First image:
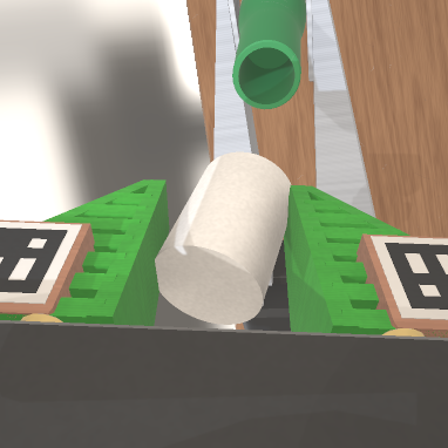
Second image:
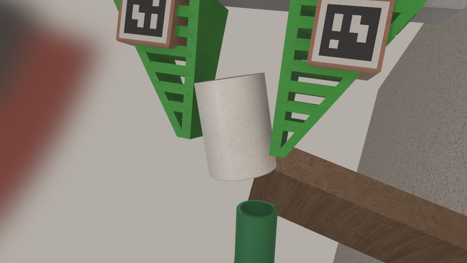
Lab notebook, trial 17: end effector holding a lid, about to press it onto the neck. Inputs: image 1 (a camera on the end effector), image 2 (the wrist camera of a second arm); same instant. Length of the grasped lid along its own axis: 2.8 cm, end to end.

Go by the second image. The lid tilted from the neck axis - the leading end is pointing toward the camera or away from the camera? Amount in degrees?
Toward, 3 degrees

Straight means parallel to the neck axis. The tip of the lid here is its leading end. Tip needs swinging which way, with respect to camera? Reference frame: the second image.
Away from the camera.

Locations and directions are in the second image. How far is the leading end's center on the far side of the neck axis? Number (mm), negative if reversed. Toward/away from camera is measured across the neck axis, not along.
-15.2

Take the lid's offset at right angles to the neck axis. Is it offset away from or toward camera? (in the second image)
Toward

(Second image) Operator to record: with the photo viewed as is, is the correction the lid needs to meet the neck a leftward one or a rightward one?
Rightward

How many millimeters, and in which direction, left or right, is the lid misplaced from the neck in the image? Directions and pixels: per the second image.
5.3 mm, left

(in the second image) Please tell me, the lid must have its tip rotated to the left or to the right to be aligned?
To the left.
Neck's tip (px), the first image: [266, 77]
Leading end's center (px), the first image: [247, 193]
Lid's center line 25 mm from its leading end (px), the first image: [210, 277]
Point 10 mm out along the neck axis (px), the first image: [264, 100]
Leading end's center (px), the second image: [242, 169]
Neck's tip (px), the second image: [257, 208]
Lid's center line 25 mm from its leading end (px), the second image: [230, 87]
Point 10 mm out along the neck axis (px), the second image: [258, 182]
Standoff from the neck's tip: 19.7 mm
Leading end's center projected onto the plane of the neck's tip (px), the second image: [240, 228]
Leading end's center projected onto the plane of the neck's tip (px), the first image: [253, 142]

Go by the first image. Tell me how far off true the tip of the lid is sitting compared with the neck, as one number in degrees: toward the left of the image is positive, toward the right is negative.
-11°

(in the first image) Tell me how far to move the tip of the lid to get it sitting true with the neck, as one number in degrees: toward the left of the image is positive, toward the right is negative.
11°

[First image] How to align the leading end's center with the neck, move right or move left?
Right

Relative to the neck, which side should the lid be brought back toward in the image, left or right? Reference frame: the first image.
Right
